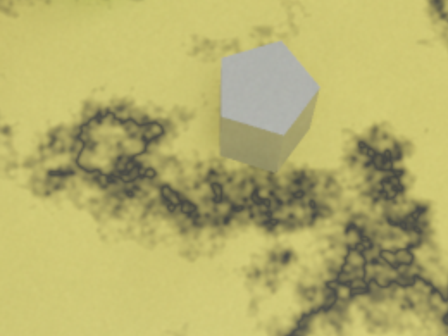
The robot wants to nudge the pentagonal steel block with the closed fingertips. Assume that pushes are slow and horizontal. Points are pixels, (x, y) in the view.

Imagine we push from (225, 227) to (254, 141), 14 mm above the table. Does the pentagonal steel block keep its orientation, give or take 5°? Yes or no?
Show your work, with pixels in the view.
In the view, it goes mostly up.
The center of mass is at (262, 108). Projected to the push's height, it's at (261, 116).
The push's line passes through the center of mass.
Pushing up, through the center of mass, slides it with almost no turn.
Answer: Yes
